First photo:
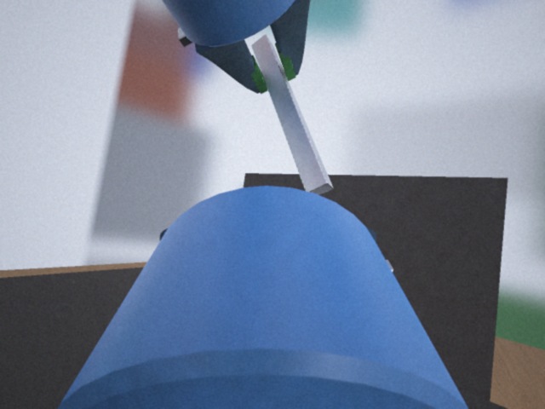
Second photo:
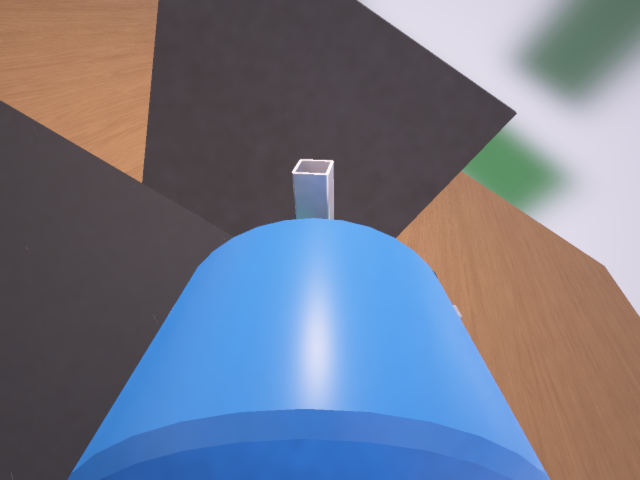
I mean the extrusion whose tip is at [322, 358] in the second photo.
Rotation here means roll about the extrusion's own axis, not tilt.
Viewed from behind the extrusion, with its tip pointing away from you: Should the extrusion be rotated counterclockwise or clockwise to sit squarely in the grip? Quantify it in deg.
11° counterclockwise
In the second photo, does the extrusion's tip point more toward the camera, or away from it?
Away
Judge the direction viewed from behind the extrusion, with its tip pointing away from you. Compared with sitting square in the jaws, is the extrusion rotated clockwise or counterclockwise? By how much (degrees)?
11° clockwise
